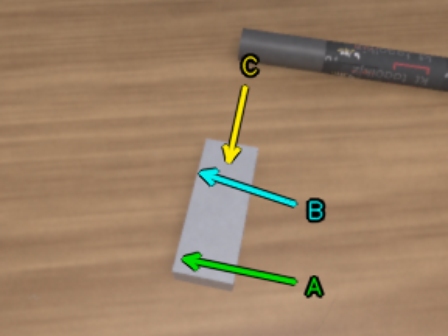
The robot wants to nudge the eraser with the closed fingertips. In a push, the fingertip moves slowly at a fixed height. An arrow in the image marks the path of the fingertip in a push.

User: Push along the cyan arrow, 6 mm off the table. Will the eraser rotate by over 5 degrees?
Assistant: Yes.
